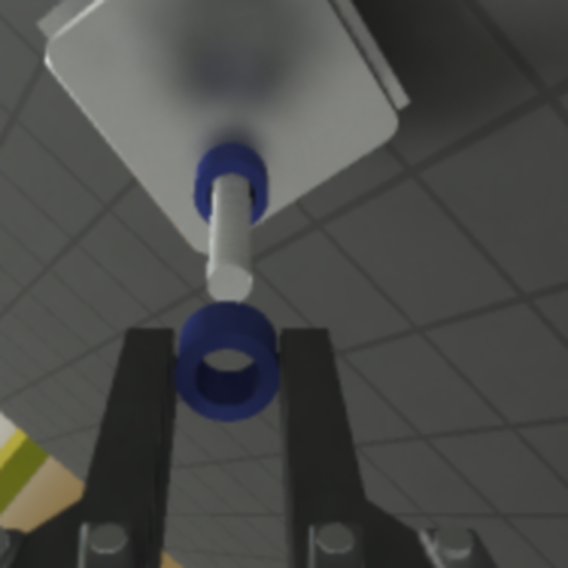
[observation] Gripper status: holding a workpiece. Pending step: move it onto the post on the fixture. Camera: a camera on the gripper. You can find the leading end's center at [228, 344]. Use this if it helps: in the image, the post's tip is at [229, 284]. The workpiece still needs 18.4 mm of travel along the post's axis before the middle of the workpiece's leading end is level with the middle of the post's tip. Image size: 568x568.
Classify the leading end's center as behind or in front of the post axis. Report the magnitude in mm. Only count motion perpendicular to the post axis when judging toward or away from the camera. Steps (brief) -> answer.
Leading end at [228, 344], post at [229, 284]
Gap along the axis ≈ 18.4 mm
Pushed straight on, it lands at [229, 297]
Its miss has a component of 12.5 px away from the viewer
Scale that way ≈ 4.31 px/mm
Offset = 12.5 / 4.31 = 2.9 mm
Answer: 2.9 mm behind
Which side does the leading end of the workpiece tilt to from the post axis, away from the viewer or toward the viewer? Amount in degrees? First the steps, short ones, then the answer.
Leading end at [228, 344]
10 mm back along its center line: [227, 371]
If it were straight, that would be at [227, 373]
The difference has a component of 1.9 px toward the viewer
At about 4.62 px/mm, that's 1.9 / 4.62 = 0.4 mm
Its tail end leans asin(0.4 / 10) = 2° that way, so its leading end points away from the viewer
Answer: 2° away
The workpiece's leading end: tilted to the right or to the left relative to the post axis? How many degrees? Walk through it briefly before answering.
Leading end at [228, 344]
10 mm back along its center line: [227, 371]
If it were straight, that would be at [227, 373]
The difference has a component of 0.5 px to the left
At about 5.55 px/mm, that's 0.5 / 5.55 = 0.1 mm
Its tail end leans asin(0.1 / 10) = 1° that way, so its leading end points to the right
Answer: 1° right
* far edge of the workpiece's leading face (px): [227, 386]
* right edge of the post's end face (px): [251, 285]
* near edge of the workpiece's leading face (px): [229, 300]
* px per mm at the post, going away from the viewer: 4.3
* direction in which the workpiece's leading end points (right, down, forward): [0.01, -0.54, 0.84]
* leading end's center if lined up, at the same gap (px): [228, 331]
